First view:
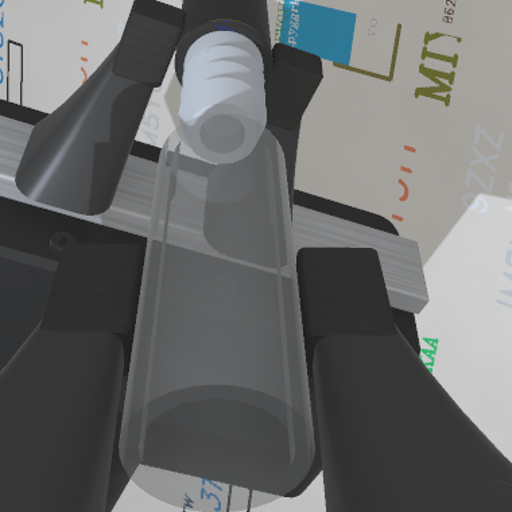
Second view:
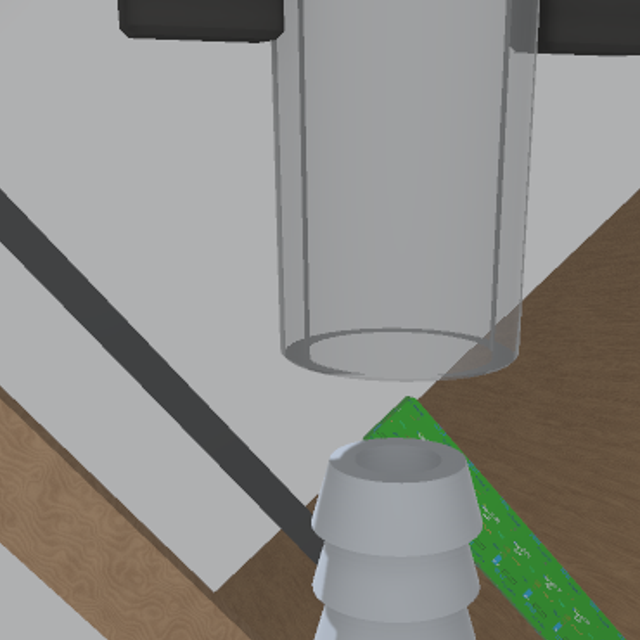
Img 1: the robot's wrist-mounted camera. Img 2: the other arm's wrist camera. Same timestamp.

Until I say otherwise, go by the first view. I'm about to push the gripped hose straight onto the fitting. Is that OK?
Yes. It's lined up and straight, so guide it straight on.
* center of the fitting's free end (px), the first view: [222, 134]
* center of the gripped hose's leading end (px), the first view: [222, 166]
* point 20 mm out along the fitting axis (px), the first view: [221, 213]
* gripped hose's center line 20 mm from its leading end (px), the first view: [220, 256]
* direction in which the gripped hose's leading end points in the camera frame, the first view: [0.00, -0.50, 0.87]
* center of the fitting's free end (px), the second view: [398, 459]
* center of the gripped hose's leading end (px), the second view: [399, 352]
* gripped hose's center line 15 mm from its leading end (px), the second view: [402, 148]
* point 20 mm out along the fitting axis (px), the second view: [401, 202]
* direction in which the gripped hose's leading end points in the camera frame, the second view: [-0.02, 0.92, 0.38]
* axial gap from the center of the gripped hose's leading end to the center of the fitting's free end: 8.8 mm
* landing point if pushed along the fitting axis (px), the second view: [398, 459]
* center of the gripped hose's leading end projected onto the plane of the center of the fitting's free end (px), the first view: [222, 134]
